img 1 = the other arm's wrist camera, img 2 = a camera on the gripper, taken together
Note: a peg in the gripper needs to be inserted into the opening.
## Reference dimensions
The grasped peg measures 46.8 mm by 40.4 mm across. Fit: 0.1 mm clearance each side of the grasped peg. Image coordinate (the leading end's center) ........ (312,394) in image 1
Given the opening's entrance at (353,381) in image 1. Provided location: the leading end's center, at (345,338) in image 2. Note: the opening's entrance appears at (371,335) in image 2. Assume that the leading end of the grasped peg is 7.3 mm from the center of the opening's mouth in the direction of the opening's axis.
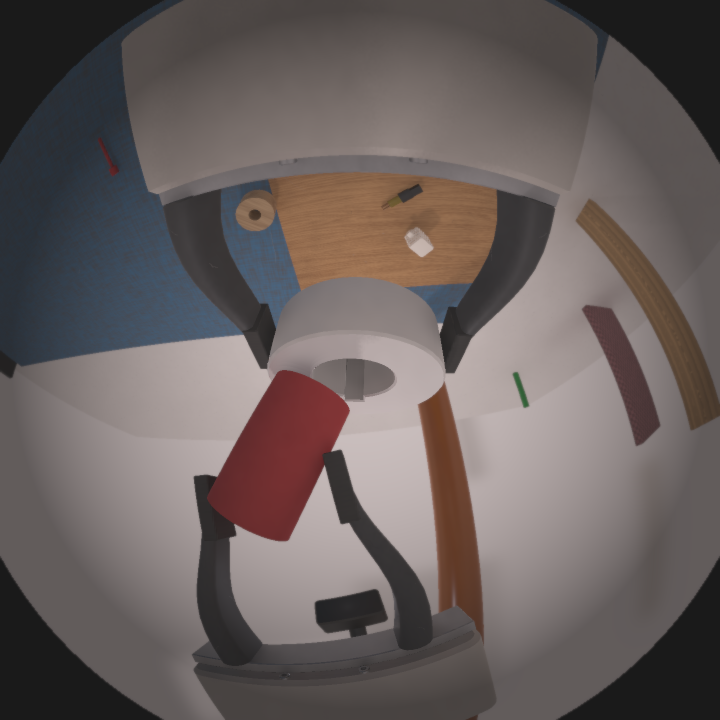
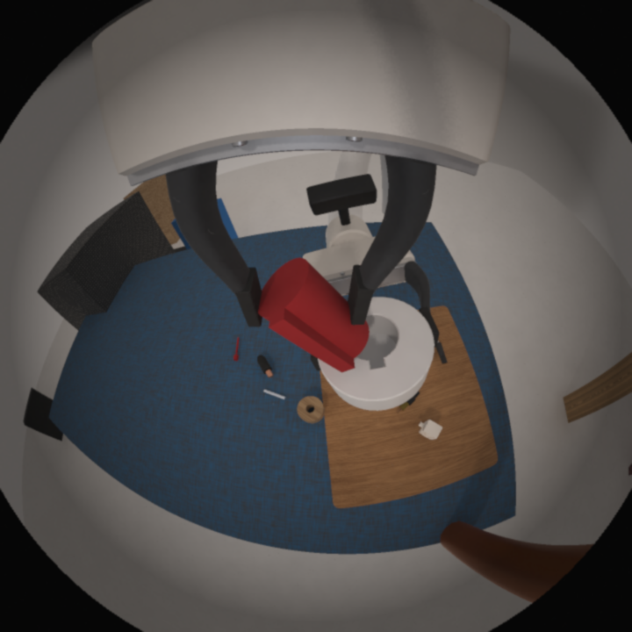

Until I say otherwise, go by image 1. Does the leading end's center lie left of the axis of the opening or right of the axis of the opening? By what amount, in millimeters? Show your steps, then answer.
Leading end at (312,394), opening at (353,381)
Gap along the axis ≈ 7.3 mm
Pushed straight in, it lands at (313,381)
Its miss has a component of 39.5 px left
Scale that way ≈ 2.02 px/mm
Offset = 39.5 / 2.02 = 19.6 mm
So: left, 19.6 mm
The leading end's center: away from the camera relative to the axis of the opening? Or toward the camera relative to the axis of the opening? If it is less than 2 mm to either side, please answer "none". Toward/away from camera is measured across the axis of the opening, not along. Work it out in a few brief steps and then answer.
Image 1: leading end at (312,394), opening at (353,381)
Image 2: leading end at (345,338), opening at (371,335)
Let g be the gap along the axis, d the offset away from image 1's camera, and s the offset to the right in image 1
s ≈ -19.5 mm
In image 1 it looks 7.8 mm out along the axis: 0.9 g + 0.44 d + 0.04 s = 7.8
In image 2 it looks 1.8 mm out along the axis: 0.53 g - 0.84 d - 0.09 s = 1.8
Solving: g = 7.3 mm, d = 4.6 mm
So: away
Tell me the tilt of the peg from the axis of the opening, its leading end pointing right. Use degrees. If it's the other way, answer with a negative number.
21
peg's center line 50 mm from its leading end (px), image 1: (263,486)
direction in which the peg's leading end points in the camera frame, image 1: [0.38, -0.78, 0.49]
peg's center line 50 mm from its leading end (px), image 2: (300,301)
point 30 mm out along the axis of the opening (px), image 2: (367,311)
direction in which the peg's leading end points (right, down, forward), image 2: [0.62, 0.50, 0.61]
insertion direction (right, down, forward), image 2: [0.29, 0.59, 0.75]
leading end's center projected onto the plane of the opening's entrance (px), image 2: (346,342)
